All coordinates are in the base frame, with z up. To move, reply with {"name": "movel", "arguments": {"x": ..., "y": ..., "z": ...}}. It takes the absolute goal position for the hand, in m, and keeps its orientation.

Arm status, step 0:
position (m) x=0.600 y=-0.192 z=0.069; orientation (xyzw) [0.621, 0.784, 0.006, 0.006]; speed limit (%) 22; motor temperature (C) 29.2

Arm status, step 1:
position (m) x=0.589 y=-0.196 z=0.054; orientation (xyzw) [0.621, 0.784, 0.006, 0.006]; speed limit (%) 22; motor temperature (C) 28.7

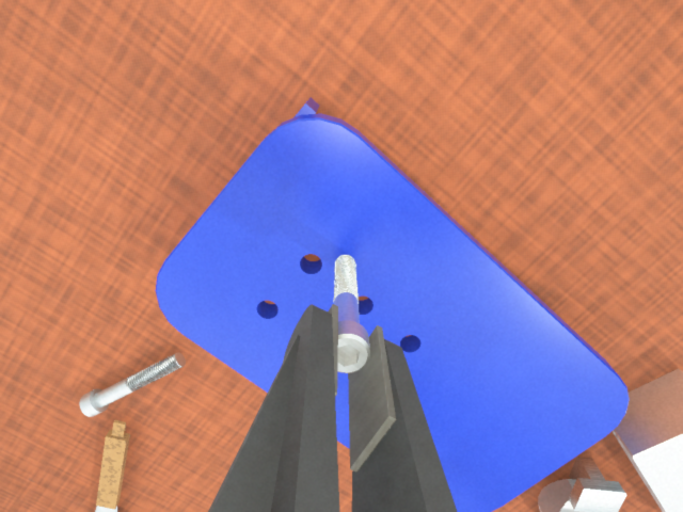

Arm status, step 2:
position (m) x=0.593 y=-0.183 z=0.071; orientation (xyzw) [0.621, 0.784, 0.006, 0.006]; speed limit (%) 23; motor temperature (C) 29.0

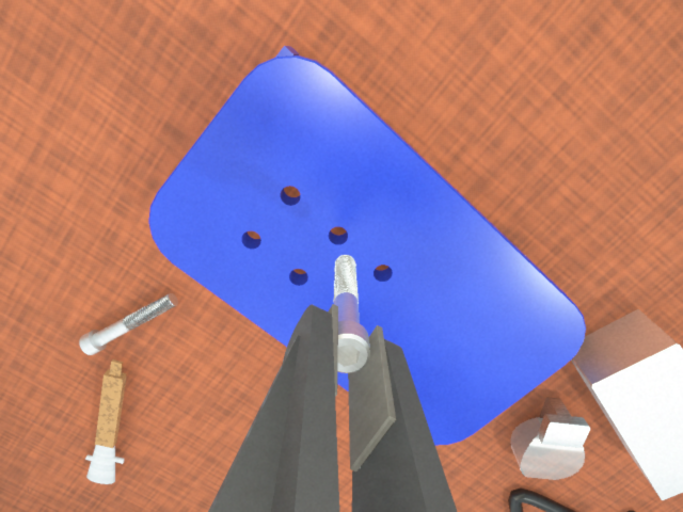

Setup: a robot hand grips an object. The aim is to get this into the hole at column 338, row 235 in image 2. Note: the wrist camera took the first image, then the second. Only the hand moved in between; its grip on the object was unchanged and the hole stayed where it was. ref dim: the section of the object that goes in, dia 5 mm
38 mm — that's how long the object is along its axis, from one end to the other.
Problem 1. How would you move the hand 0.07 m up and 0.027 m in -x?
{"name": "movel", "arguments": {"x": 0.566, "y": -0.183, "z": 0.141}}

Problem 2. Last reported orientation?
[0.621, 0.784, 0.006, 0.006]
